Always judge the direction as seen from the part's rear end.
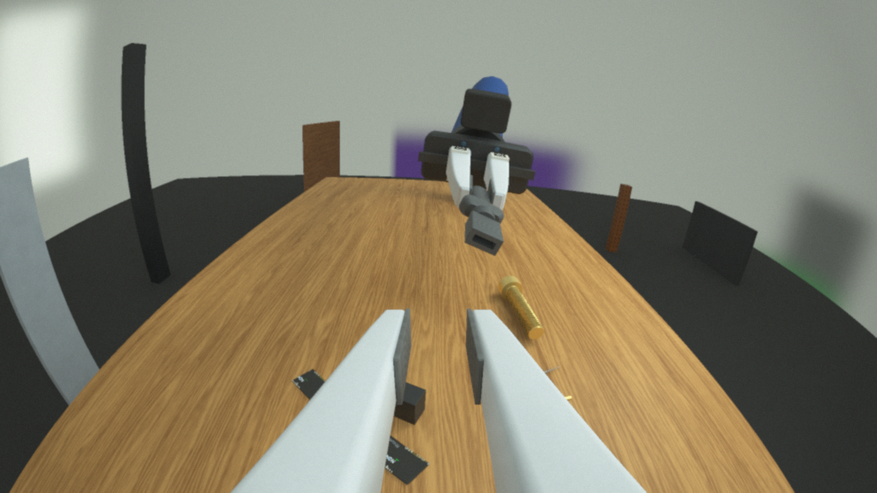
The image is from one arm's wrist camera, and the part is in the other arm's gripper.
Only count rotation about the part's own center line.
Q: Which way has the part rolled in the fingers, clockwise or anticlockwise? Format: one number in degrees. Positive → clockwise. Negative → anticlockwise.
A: -16
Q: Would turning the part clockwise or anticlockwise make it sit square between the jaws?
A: Clockwise
